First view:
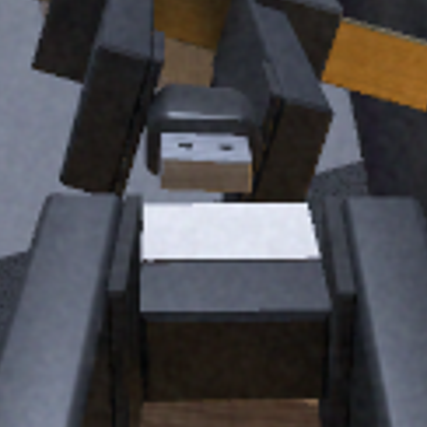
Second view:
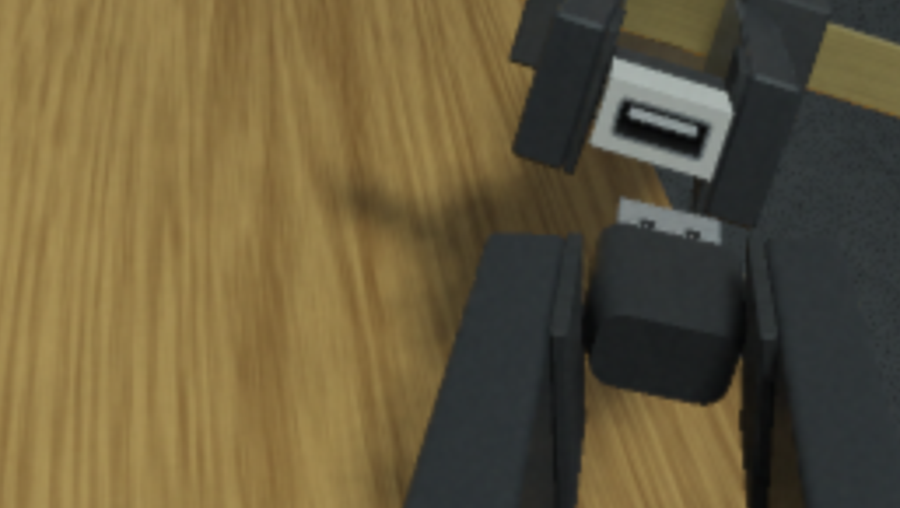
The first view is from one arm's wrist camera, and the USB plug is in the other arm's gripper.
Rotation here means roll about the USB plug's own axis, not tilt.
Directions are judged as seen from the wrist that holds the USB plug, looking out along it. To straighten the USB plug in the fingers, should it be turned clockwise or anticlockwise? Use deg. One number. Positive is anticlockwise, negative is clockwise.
14
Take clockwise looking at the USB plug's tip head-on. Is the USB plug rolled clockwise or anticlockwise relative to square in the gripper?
anticlockwise
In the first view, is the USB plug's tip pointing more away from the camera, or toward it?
toward
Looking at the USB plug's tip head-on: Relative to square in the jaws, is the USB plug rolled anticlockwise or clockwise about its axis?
anticlockwise
